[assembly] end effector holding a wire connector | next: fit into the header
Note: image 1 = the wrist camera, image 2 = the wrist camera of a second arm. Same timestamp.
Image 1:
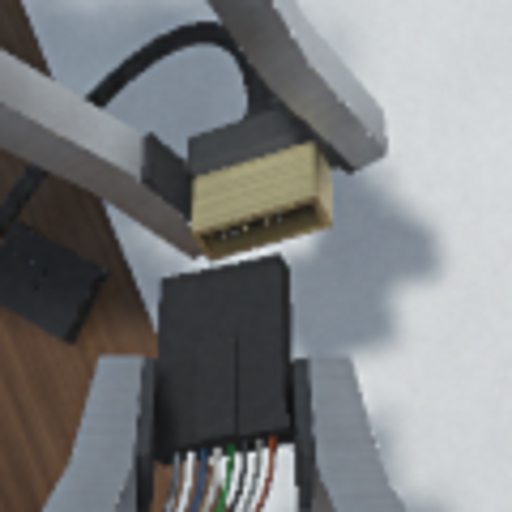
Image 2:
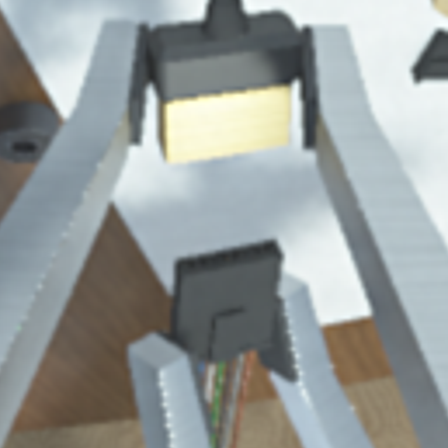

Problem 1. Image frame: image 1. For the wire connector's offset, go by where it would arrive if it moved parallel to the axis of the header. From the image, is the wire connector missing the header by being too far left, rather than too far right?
Yes

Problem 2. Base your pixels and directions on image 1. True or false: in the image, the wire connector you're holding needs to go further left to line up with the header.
False

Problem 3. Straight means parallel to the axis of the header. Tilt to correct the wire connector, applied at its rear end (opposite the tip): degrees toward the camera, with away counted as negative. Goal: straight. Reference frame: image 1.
7°

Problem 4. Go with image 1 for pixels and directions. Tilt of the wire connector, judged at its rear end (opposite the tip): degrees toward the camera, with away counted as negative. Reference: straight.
-7°

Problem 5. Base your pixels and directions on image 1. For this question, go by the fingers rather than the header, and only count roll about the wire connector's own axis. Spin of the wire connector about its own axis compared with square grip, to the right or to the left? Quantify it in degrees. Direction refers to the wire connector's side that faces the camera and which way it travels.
21° left

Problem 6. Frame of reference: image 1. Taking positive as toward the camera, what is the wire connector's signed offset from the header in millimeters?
+9.4 mm
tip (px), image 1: (224, 272)
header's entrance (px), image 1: (261, 229)
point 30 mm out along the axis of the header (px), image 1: (259, 374)
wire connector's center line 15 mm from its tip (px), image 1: (224, 357)
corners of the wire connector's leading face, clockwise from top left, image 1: (159, 277), (280, 250), (289, 267), (170, 293)
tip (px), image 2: (230, 256)
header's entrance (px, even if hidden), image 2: (223, 140)
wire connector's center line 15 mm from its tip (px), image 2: (223, 305)
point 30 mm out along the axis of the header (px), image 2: (220, 261)
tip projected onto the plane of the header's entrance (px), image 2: (232, 180)
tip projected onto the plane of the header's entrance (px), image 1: (227, 187)

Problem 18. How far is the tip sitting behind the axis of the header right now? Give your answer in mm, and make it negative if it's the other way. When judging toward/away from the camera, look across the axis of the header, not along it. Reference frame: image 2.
-10.9

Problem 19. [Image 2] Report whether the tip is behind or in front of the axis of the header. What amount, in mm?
10.9 mm in front
